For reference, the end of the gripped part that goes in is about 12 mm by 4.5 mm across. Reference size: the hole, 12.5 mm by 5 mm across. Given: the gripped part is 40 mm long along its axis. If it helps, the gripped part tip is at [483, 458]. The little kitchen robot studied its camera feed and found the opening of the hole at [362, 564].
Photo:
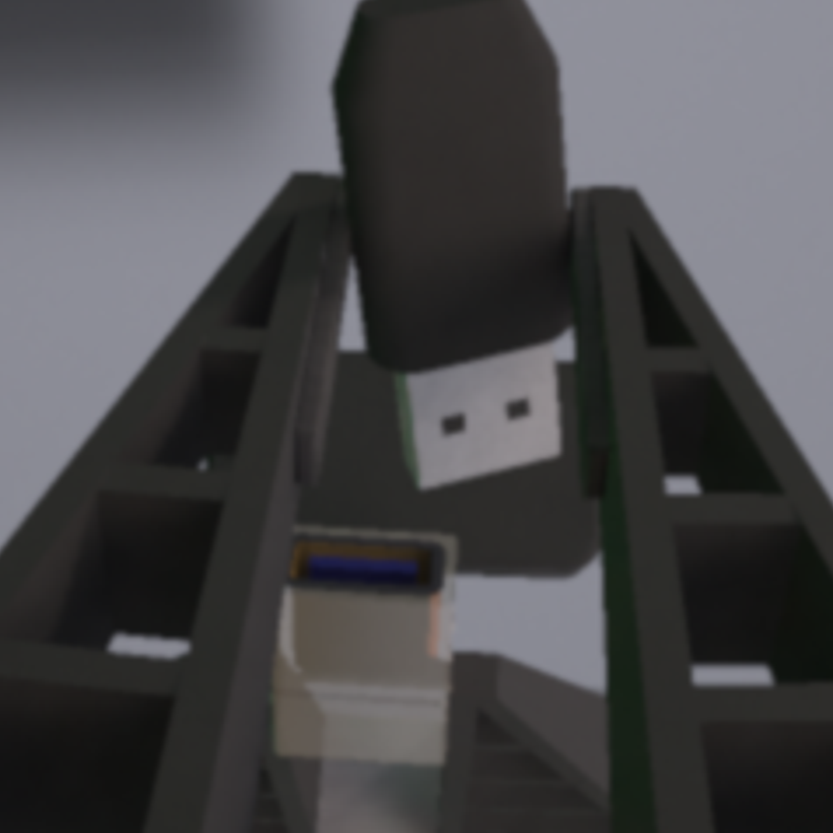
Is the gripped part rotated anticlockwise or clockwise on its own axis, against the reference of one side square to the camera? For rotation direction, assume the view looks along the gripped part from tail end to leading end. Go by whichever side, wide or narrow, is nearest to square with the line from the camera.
anticlockwise

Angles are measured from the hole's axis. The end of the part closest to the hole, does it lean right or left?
It leans right.

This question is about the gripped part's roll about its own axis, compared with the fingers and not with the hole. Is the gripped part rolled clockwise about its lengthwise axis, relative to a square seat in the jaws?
no

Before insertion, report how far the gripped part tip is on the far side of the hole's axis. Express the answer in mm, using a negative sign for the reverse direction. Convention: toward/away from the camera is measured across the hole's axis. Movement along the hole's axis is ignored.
-4.9

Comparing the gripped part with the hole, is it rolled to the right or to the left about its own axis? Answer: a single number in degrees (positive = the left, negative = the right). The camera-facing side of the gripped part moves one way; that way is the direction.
-18

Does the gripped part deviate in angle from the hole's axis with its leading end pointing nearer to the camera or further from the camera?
nearer

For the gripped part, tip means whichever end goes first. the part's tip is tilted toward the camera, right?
yes

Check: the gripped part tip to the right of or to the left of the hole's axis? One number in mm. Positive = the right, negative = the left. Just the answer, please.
+9.9

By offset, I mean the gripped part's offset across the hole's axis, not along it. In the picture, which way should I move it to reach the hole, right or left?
left

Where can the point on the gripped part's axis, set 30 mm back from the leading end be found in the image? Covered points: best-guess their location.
[450, 128]

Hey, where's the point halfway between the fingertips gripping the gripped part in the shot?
[463, 204]

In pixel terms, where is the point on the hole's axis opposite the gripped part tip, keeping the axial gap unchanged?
[363, 416]
